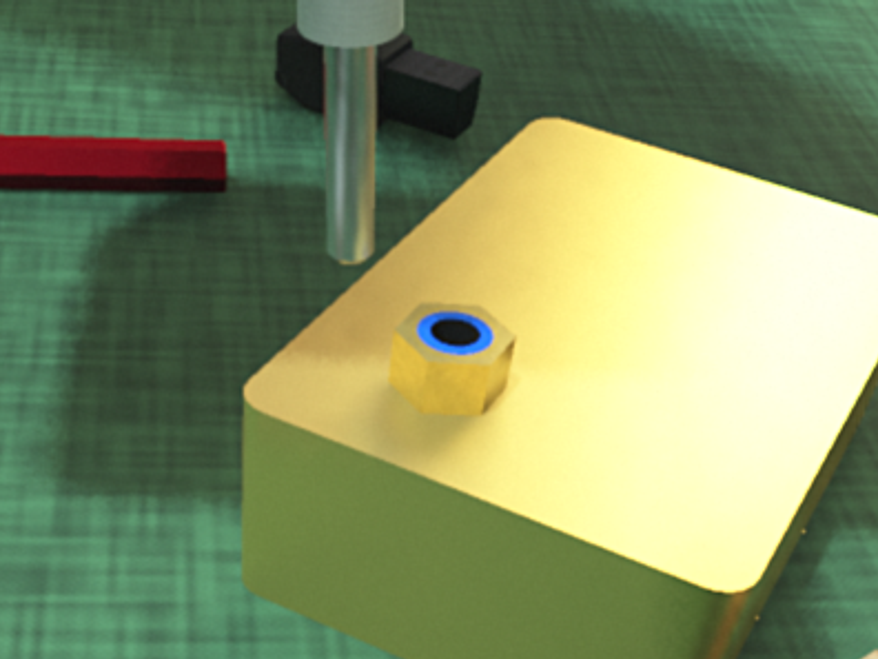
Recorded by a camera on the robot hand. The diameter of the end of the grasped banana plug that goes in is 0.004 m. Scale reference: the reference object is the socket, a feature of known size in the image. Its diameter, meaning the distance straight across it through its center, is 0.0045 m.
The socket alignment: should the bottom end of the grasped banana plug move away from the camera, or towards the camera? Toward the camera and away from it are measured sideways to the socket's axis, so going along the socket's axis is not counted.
towards

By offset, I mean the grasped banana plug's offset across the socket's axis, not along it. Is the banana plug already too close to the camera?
No

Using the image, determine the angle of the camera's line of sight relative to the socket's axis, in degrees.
60°

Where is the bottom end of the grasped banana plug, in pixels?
(350, 255)

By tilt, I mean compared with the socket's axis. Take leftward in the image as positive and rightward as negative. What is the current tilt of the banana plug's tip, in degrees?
-4°

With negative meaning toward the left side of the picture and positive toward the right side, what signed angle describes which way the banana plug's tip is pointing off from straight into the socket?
+4°

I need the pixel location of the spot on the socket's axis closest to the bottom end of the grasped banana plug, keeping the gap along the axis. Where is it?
(462, 284)

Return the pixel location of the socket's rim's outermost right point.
(480, 336)

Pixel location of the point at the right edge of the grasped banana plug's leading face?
(366, 256)

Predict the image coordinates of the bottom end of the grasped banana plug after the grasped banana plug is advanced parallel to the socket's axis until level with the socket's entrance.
(346, 304)

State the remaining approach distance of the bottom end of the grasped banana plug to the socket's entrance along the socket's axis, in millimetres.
4.5 mm

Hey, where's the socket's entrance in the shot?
(455, 333)

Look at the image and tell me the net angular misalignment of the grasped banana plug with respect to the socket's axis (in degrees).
4°

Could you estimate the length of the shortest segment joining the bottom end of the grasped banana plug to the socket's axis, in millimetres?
10.1 mm
